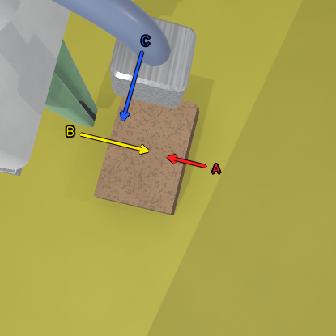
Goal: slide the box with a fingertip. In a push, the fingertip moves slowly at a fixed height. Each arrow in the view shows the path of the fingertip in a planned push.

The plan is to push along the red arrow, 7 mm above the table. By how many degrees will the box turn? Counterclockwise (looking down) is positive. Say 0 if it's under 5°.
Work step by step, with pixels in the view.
The push goes from (205, 166) to (168, 157).
In the view, it goes mostly left.
The center of mass is at (149, 151).
The push's line passes through the center of mass.
Pushing left, through the center of mass, slides it with almost no turn.
Answer: 0
